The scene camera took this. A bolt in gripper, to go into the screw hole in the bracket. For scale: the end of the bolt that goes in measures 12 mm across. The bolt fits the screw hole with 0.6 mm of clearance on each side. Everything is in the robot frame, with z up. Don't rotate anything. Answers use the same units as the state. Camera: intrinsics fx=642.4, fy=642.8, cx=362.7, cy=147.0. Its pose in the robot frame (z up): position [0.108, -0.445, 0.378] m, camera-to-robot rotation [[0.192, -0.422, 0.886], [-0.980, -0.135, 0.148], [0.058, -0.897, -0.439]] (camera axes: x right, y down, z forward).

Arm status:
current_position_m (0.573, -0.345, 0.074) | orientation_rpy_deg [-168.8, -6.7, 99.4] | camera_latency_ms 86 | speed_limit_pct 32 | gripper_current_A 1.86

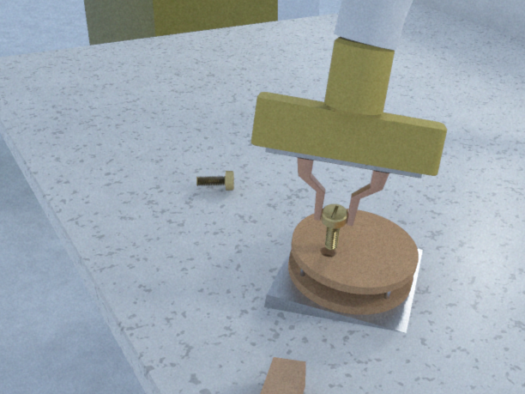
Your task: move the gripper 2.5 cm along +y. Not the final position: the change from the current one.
(0.000, 0.025, 0.000)
